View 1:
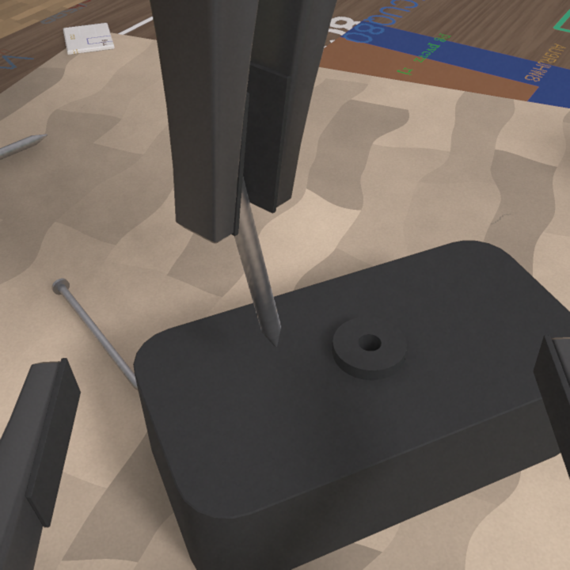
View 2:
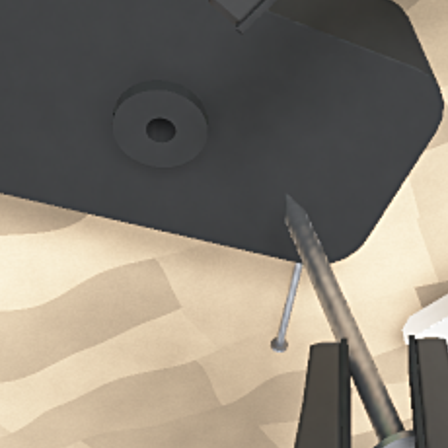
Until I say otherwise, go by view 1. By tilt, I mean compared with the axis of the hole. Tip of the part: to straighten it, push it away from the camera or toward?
Toward
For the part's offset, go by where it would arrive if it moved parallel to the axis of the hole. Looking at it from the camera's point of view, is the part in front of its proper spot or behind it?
front
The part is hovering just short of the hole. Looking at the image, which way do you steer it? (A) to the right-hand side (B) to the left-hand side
A
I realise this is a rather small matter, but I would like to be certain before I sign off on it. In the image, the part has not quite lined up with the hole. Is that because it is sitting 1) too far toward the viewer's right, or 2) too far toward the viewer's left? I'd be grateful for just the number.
2
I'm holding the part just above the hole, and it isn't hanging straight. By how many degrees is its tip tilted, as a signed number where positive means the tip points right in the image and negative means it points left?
8°
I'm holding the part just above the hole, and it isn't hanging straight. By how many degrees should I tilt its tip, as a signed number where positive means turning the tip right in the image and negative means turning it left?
-8°
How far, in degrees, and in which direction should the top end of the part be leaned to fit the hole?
8° to the right
